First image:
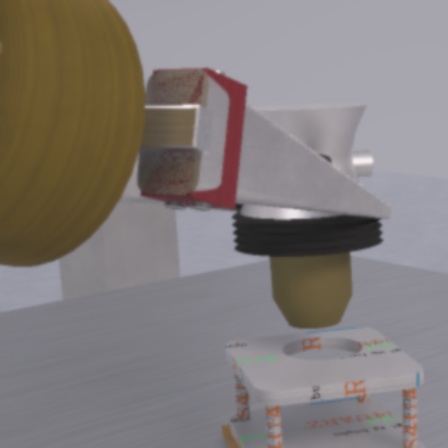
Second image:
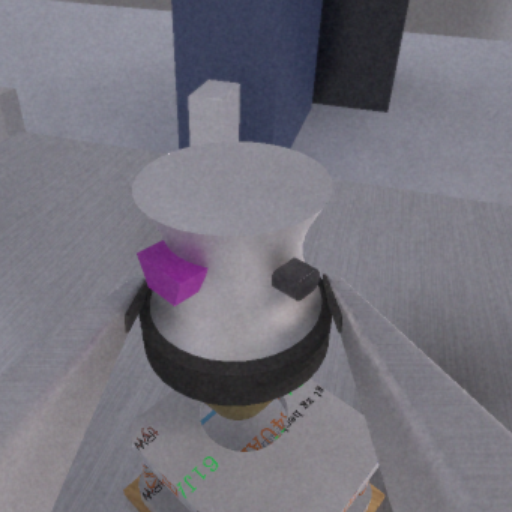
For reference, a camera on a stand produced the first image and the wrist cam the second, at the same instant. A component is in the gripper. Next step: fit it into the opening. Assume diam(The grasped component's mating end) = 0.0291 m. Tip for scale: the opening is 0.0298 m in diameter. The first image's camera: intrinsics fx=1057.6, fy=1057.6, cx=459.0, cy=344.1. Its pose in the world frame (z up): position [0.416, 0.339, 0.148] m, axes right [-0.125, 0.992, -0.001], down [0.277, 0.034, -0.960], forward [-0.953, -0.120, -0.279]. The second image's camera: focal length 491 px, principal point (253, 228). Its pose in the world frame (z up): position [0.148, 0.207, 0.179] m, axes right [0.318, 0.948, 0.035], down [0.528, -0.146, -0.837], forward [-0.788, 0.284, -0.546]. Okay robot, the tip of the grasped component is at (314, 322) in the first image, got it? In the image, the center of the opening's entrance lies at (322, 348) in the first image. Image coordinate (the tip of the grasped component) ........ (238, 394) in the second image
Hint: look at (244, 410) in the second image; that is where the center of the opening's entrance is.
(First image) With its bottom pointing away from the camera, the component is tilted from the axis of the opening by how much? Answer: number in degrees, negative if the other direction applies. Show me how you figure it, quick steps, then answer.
If it were straight, the component would be seen about 75° from end-on
It's seen about 76° from end-on
Its rear end leans 76 - 75 = 1° away from the camera, so its bottom points towards the camera
Answer: -1
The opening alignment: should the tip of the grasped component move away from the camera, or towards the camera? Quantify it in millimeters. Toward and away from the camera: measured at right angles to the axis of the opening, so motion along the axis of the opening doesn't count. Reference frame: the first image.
away, 0.1 mm
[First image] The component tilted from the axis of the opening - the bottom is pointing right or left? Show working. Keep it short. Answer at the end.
Bottom at (314, 322)
50 mm back along its center line: (305, 185)
If it were straight, that would be at (309, 186)
The difference has a component of 3.8 px left
At about 2.85 px/mm, that's 3.8 / 2.85 = 1.3 mm
Its rear end leans asin(1.3 / 50) = 1° that way, so its bottom points right
Answer: right
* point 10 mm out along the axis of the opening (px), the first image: (321, 322)
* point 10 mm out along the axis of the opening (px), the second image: (245, 391)
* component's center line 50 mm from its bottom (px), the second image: (235, 272)
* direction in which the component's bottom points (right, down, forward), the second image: [0.00, 0.84, 0.54]
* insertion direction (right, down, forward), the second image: [-0.04, 0.84, 0.55]
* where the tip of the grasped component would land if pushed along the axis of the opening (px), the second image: (238, 414)
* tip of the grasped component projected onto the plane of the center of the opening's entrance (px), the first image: (315, 348)
